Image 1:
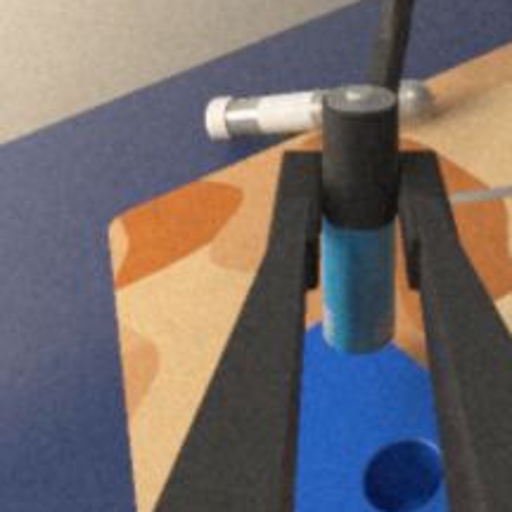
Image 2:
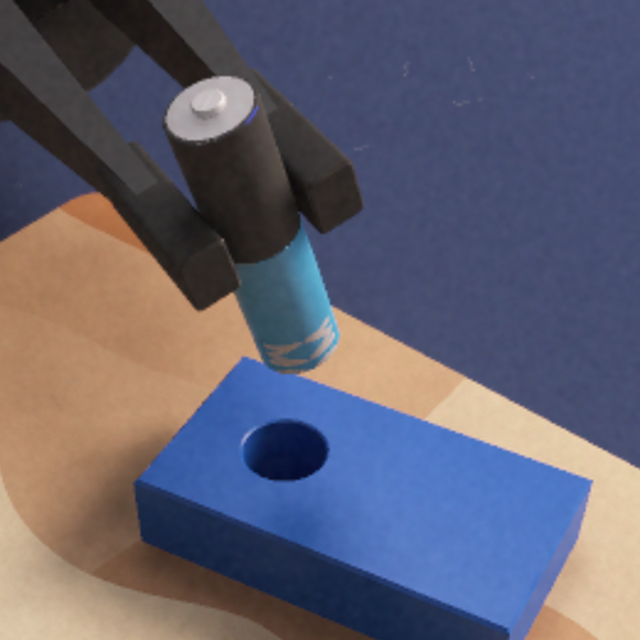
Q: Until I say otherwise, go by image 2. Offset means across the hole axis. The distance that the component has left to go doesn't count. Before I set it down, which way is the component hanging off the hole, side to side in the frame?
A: Right
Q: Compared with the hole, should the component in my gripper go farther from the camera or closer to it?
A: It should go farther from the camera.
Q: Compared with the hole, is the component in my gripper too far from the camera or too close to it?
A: It's too close to the camera.
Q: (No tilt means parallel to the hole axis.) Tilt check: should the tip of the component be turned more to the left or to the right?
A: left
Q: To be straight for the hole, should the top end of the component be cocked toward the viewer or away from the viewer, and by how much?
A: Away from the viewer, 8°
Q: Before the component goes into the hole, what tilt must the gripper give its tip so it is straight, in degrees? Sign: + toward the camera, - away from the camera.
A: +8°
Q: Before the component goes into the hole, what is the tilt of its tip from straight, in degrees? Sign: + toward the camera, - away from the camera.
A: -8°
